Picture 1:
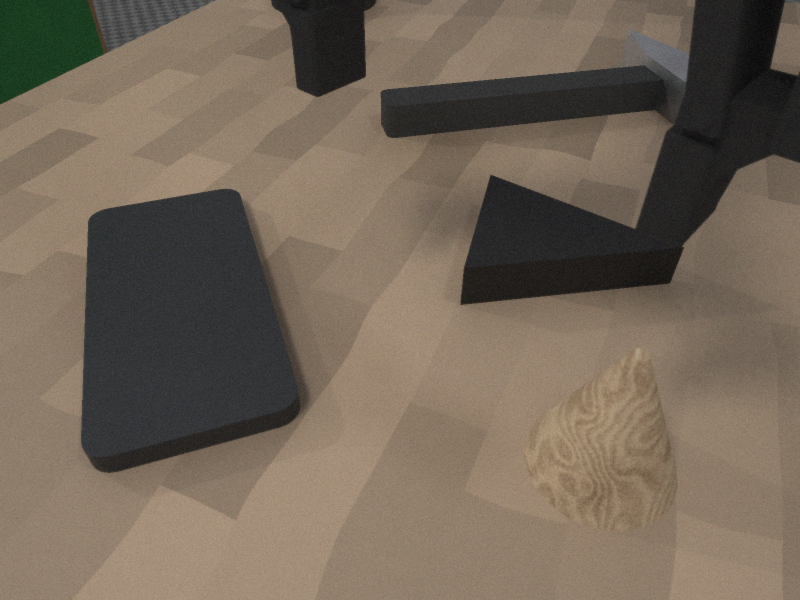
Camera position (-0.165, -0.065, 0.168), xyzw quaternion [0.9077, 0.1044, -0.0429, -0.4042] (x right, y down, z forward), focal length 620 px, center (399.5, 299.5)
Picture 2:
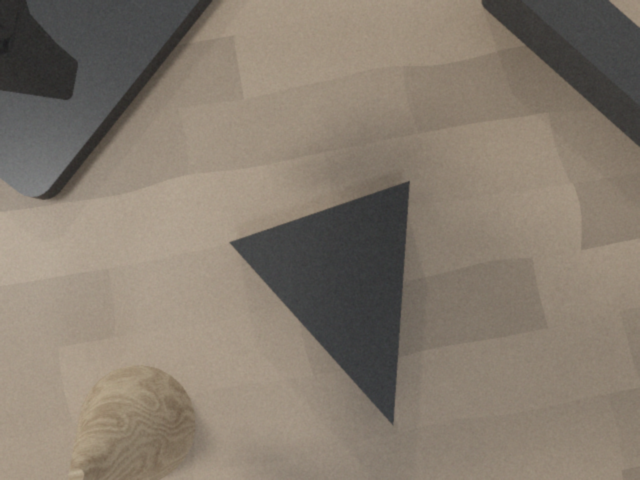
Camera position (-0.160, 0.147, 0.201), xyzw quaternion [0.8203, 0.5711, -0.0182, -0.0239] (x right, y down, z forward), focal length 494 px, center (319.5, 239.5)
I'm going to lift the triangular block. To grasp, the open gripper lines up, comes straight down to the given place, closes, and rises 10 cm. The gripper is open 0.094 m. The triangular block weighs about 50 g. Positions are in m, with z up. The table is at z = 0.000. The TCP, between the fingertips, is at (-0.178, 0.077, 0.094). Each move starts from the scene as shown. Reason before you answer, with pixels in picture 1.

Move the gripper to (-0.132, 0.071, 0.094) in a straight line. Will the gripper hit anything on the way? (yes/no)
Path of the gripper's tip: (475, 140) to (668, 174)
Height above the table: 0.094 m to 0.094 m
Nothing is in the way.
Answer: no

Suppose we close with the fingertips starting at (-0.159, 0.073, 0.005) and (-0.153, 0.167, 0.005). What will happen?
Open fingertips: (506, 395) and (540, 236)
Their height above the table: 0.005 m
Way in: a finger hits the triangular block at (568, 212).
Answer: A finger hits the triangular block on the way in.

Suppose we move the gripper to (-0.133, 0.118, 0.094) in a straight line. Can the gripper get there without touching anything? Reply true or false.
Path of the gripper's tip: (475, 140) to (649, 91)
Height above the table: 0.094 m to 0.094 m
Nothing is in the way.
Answer: true

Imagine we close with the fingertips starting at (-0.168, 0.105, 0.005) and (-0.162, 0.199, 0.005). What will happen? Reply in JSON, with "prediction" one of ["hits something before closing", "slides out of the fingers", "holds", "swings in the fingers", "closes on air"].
Open fingertips: (490, 323) and (525, 193)
Their height above the table: 0.005 m
Way in: clear.
The fingers overlap it by 0.014 m from their tips.
Width at the pads: 0.065 m
Once gripped, the pads press on it about 25° from head-on.
Weight: about 50 g
Center of mass: (540, 244), 0.013 m horizontally from the middle of where it's gripped
The pads can hold that.
Answer: {"prediction": "holds"}

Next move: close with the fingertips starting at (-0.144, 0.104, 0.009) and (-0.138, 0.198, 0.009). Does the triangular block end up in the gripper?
Open fingertips: (557, 330) and (578, 195)
Their height above the table: 0.009 m
Way in: clear.
The fingers overlap it by 0.010 m from their tips.
Width at the pads: 0.043 m
Once gripped, the pads press on it about 25° from head-on.
Weight: about 50 g
Center of mass: (540, 244), 0.012 m horizontally from the middle of where it's gripped
The pads can hold that.
Answer: Yes.

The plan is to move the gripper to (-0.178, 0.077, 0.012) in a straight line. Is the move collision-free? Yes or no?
Path of the gripper's tip: (475, 140) to (454, 360)
Height above the table: 0.094 m to 0.012 m
After 0.046 m, a finger hits the wooden cone at (631, 356).
Answer: No

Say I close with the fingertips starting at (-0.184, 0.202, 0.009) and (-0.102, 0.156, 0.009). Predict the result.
Open fingertips: (481, 178) and (665, 258)
Their height above the table: 0.009 m
Way in: a finger hits the triangular block at (684, 247).
Answer: A finger hits the triangular block on the way in.

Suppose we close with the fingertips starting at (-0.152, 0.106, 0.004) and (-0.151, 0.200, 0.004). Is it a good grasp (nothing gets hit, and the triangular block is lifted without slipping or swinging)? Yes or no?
Open fingertips: (532, 330) and (548, 197)
Their height above the table: 0.004 m
Way in: clear.
The fingers overlap it by 0.015 m from their tips.
Width at the pads: 0.053 m
Once gripped, the pads press on it about 25° from head-on.
Weight: about 50 g
Center of mass: (540, 244), 0.001 m horizontally from the middle of where it's gripped
The pads can hold that.
Answer: Yes
